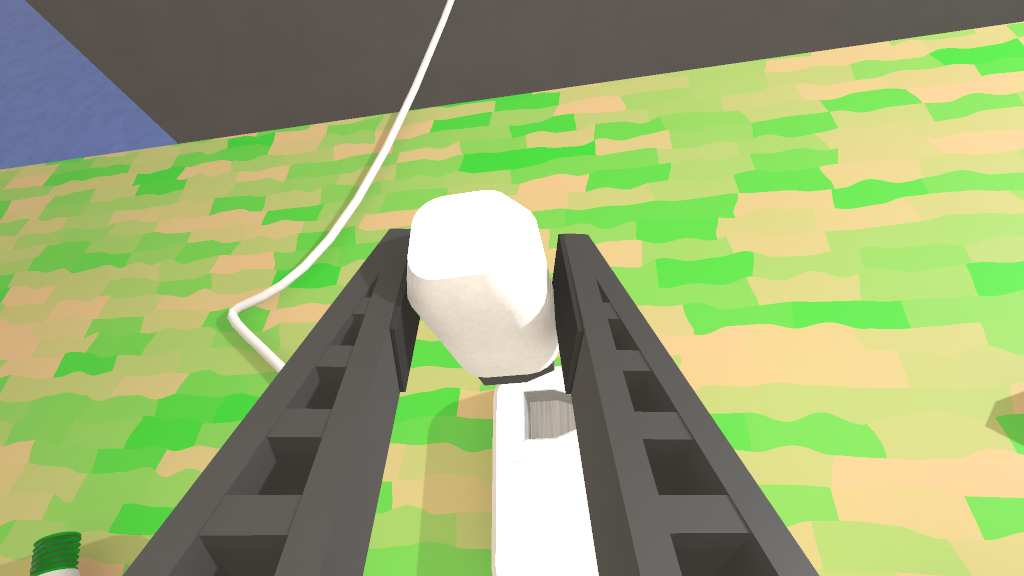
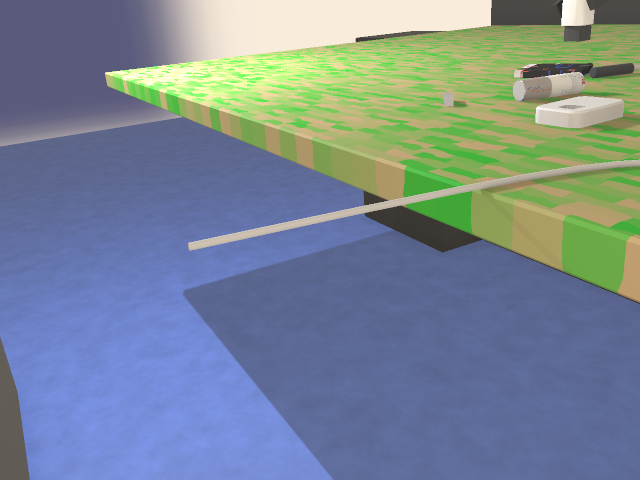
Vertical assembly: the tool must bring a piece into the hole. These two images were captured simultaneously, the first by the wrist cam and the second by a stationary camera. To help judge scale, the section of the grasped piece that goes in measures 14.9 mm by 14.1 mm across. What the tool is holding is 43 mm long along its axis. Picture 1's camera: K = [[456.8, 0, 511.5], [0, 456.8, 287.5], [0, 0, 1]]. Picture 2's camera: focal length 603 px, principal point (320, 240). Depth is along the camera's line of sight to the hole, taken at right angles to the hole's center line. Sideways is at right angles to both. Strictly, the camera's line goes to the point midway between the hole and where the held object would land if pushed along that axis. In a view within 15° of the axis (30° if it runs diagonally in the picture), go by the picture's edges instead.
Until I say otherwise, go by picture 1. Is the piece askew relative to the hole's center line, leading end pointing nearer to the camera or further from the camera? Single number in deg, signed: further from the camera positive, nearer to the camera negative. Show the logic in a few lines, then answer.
Leading end at (519, 351)
30 mm back along its center line: (484, 281)
If it were straight, that would be at (484, 280)
The difference has a component of 0.5 px nearer to the camera
At about 5.13 px/mm, that's 0.5 / 5.13 = 0.1 mm
Its upper end leans asin(0.1 / 30) = 0° that way
Final answer: 0
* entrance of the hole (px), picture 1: (549, 413)
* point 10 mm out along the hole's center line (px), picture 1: (545, 404)
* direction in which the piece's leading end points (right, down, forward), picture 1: [0.20, 0.50, 0.85]
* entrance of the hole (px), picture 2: (570, 106)
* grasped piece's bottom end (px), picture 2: (575, 40)
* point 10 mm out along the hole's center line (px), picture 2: (571, 94)
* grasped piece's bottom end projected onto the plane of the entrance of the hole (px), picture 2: (570, 106)
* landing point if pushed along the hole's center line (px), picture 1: (549, 413)
